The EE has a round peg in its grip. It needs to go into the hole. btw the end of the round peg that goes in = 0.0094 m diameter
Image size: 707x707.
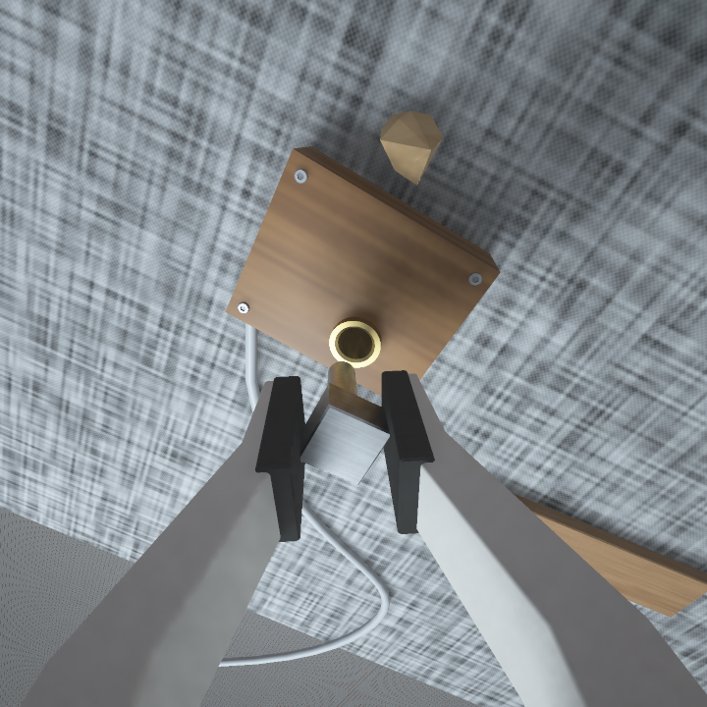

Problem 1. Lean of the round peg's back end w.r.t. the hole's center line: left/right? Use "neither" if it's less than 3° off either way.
Right

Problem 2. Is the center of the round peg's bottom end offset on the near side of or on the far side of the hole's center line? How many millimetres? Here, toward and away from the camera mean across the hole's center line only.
8 mm to the far side

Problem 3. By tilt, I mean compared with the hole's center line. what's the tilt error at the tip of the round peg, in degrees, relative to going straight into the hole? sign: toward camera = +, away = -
-8°

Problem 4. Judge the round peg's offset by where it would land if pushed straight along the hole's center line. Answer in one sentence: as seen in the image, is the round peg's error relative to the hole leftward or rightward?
Its error is leftward.

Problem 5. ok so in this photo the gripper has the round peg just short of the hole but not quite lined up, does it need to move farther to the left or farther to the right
farther to the right

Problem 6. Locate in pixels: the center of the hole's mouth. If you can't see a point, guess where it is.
[354, 344]

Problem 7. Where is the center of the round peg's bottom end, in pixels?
[341, 372]

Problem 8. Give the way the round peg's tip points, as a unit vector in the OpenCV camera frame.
[-0.04, -0.38, 0.92]

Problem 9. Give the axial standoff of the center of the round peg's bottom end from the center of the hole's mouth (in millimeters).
7

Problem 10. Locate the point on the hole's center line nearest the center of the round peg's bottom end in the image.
[351, 353]

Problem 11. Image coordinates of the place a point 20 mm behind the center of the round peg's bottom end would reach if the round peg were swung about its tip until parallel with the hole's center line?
[330, 405]

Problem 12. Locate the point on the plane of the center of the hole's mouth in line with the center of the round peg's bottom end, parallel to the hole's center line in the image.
[344, 363]
